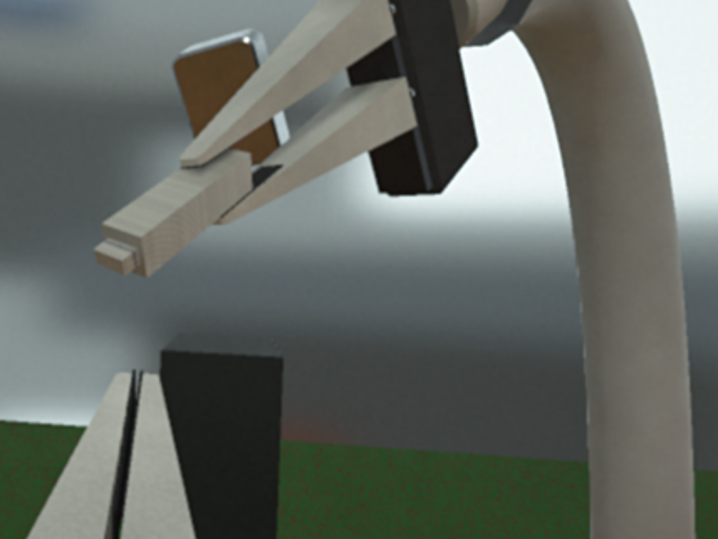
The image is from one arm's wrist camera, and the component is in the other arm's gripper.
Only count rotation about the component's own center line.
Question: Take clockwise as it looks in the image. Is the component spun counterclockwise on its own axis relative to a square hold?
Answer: no

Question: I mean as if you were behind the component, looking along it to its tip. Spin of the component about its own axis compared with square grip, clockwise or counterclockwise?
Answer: counterclockwise

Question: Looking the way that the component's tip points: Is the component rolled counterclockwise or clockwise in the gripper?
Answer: counterclockwise
